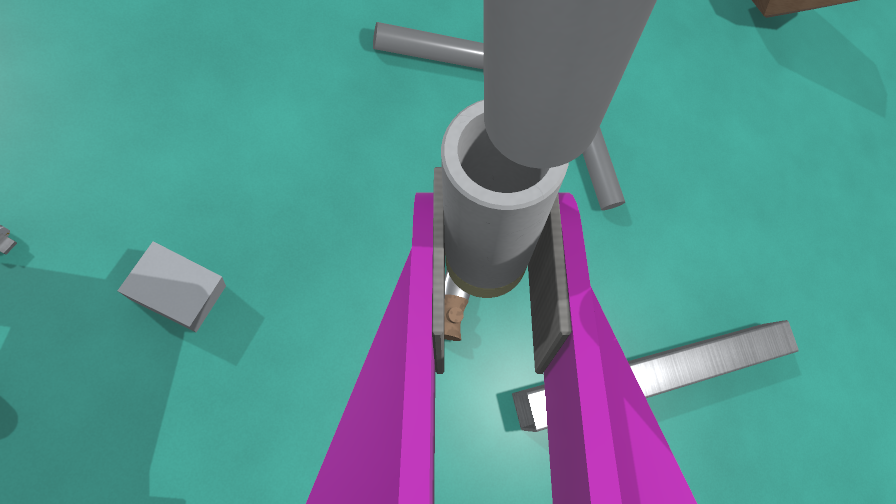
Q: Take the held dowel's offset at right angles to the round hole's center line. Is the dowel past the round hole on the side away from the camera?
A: No
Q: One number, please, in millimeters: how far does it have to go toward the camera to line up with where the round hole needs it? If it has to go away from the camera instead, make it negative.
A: -2.6 mm
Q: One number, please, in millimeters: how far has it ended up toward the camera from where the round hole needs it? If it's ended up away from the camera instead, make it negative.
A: +2.6 mm
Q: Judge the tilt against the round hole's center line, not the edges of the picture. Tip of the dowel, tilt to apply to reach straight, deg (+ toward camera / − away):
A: 7°
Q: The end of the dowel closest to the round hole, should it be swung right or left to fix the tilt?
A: It should be swung left.
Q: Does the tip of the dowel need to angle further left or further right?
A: Further left
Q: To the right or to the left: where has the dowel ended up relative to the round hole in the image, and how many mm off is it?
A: To the right, 3.0 mm
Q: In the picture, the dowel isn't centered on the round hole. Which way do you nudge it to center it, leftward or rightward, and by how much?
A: Leftward, 3.0 mm
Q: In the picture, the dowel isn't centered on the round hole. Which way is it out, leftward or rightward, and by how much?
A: Rightward, 3.0 mm
